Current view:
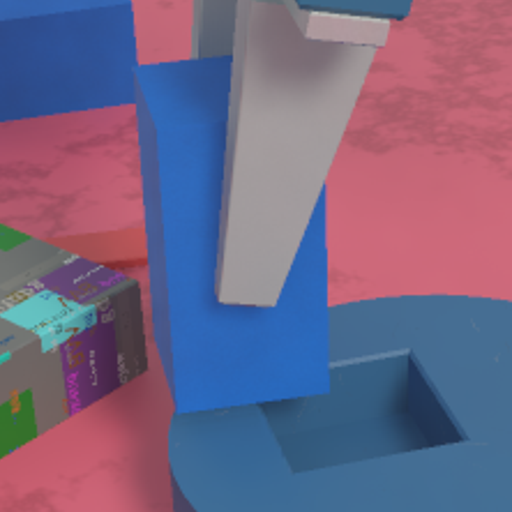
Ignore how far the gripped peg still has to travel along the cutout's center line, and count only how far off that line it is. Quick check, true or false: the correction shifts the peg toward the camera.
True

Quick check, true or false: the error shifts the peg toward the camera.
False

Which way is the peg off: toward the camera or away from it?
Away from the camera, 20.2 mm.

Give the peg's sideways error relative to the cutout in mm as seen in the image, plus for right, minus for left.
-28.6 mm

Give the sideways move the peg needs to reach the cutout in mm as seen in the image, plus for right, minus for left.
+28.6 mm

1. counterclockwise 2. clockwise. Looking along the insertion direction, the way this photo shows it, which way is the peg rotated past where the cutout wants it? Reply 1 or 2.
2

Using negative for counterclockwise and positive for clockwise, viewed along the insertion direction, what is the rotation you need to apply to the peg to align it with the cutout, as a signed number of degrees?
-3.1°
